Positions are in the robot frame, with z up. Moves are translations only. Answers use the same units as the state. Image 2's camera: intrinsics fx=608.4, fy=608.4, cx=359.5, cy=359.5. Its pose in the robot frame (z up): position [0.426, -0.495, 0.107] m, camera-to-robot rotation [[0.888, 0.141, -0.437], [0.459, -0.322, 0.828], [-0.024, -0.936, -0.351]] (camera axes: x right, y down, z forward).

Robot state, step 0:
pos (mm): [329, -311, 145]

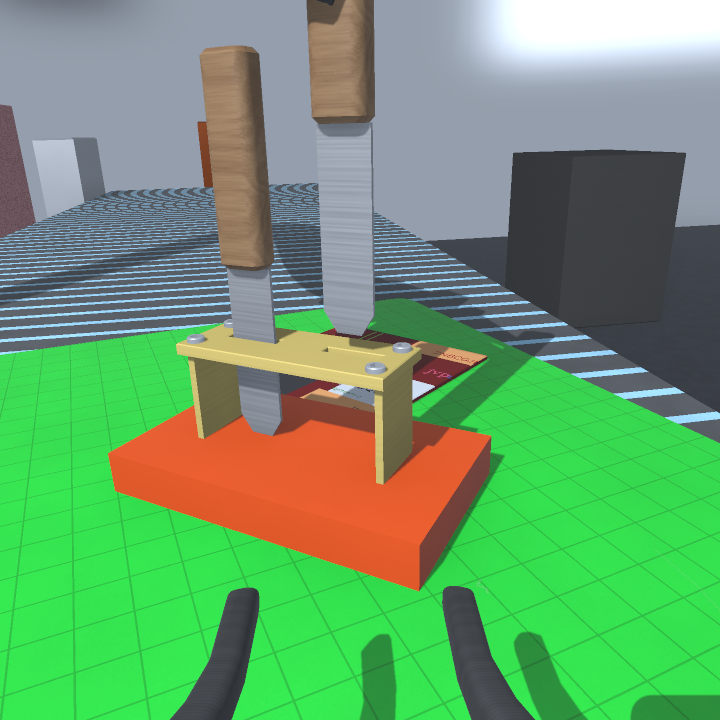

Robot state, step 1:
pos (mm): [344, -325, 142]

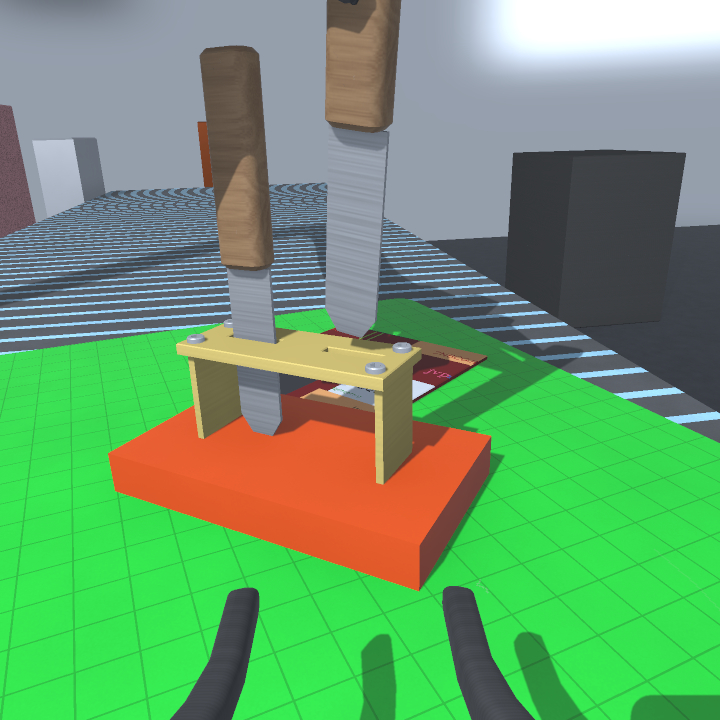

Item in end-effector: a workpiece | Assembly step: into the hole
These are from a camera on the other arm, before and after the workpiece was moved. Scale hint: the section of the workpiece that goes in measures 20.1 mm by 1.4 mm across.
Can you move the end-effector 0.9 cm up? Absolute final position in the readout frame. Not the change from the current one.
[344, -325, 151]
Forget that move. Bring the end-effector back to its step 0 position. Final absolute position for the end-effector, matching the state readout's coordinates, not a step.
[329, -311, 145]
